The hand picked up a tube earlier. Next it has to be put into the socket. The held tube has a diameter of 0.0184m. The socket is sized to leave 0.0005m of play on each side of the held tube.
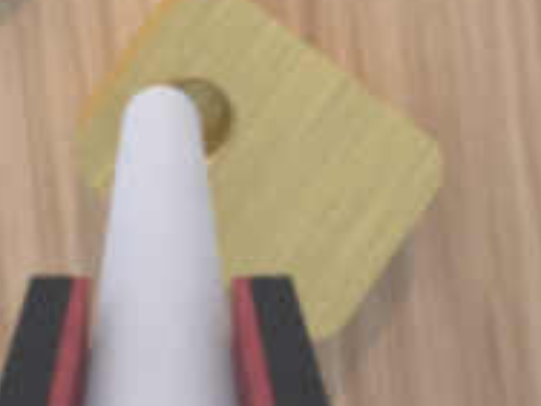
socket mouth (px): x=192, y=123
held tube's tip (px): x=161, y=124
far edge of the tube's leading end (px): x=172, y=161
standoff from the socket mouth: 1 mm
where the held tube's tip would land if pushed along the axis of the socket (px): x=160, y=123
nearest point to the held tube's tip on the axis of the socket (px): x=192, y=124
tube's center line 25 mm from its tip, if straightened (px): x=171, y=167

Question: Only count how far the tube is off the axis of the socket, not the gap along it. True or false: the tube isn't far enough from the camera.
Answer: True

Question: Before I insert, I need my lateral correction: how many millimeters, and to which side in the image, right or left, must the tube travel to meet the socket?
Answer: 7 mm, right

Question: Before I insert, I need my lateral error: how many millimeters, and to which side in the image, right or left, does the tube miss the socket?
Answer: 7 mm, left

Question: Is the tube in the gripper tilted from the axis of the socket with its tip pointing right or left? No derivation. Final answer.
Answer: right
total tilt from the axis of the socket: 5°
